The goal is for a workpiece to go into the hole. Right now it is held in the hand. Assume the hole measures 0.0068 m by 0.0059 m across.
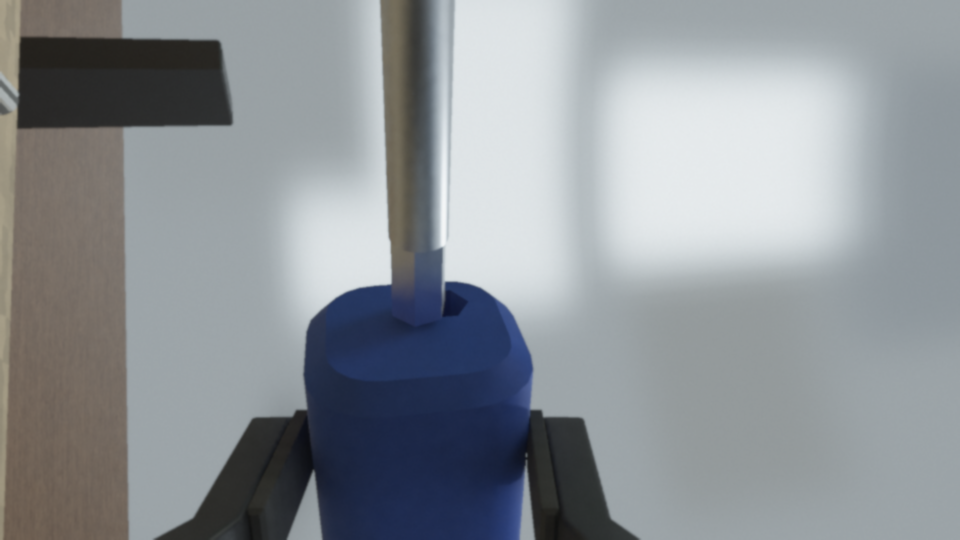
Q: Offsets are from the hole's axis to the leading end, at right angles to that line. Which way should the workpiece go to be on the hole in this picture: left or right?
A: right
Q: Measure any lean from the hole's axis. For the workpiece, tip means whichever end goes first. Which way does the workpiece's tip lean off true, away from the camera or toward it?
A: Away
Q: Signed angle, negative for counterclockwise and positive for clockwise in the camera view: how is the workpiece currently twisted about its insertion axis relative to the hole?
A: -16°
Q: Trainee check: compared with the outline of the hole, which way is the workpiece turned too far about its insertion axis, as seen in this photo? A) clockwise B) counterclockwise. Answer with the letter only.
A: B
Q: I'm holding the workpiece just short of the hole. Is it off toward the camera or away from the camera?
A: It's off toward the camera.
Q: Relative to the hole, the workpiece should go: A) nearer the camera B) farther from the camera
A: B
